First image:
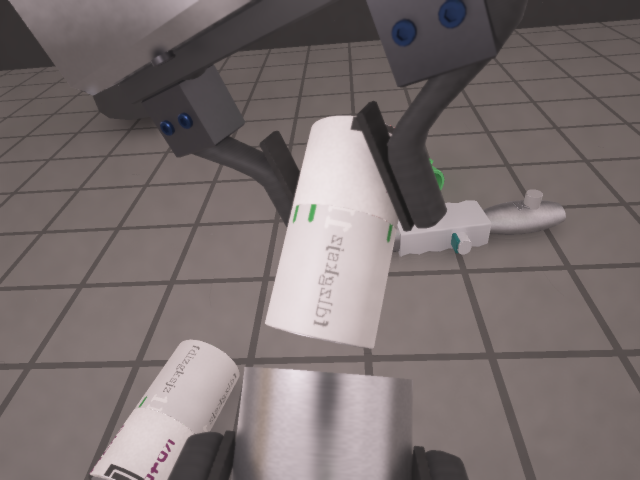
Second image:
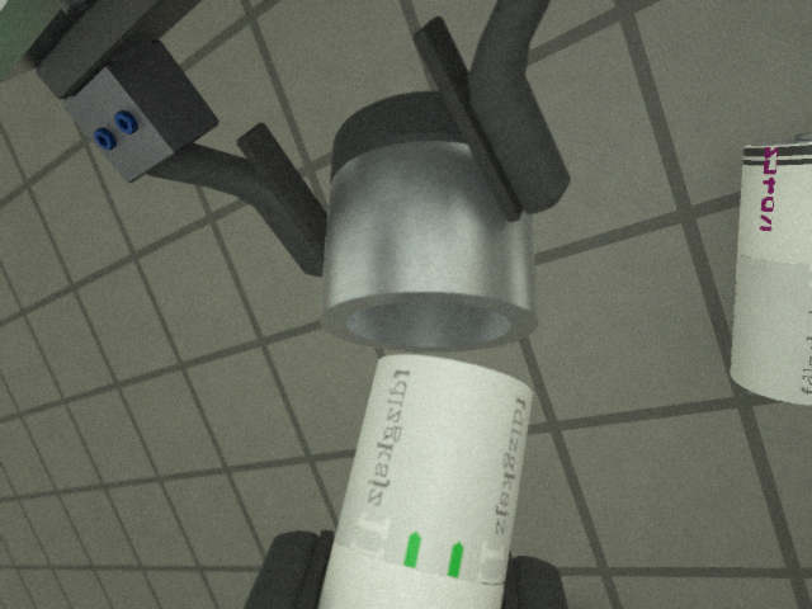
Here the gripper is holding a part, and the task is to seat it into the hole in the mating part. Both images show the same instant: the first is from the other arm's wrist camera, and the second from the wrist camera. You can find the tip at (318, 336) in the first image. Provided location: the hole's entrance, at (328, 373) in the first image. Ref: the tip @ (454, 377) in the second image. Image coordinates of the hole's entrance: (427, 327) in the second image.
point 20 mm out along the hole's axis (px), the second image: (426, 449)
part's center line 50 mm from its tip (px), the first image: (361, 139)
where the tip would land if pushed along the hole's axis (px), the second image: (454, 330)
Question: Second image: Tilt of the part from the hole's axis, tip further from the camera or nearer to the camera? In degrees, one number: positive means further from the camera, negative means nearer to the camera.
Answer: +1
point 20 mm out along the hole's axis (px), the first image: (333, 284)
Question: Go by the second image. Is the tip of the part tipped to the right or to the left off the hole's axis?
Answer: right
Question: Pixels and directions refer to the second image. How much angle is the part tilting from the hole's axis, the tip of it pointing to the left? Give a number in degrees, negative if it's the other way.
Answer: -11
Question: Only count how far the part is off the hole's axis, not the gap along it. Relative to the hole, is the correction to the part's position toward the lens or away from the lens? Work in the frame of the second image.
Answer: Toward the lens
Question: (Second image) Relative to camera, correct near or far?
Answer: Near
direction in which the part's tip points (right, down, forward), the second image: [0.22, -0.92, 0.31]
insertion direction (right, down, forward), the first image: [-0.07, 0.95, -0.30]
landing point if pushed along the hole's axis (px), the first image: (316, 372)
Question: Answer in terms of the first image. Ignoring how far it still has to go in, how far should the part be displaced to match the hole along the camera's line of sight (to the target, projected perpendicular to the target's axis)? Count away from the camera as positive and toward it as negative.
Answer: -4.0 mm
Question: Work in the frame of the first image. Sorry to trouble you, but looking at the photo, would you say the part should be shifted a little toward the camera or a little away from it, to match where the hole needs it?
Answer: toward
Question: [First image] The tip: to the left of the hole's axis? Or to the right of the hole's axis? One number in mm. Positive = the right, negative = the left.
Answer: -2.7
